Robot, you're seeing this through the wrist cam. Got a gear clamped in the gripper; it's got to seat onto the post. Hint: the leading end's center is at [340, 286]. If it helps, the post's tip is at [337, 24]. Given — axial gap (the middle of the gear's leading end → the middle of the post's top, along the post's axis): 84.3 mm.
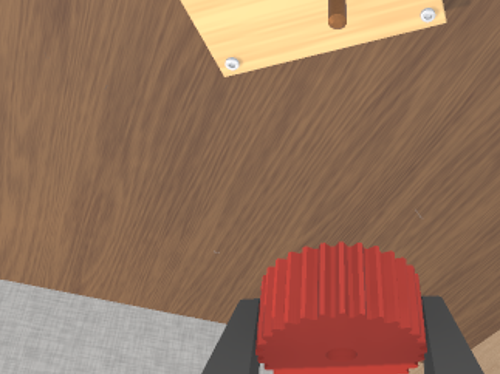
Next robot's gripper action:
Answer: It's lined up and straight, so slide it straight on.
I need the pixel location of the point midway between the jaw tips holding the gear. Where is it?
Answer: [340, 302]
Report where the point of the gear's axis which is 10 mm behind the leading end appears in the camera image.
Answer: [341, 335]
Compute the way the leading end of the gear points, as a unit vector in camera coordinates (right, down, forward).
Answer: [-0.02, -0.74, 0.67]
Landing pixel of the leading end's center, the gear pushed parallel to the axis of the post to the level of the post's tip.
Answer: [337, 24]
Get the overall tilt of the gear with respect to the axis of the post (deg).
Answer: 0°
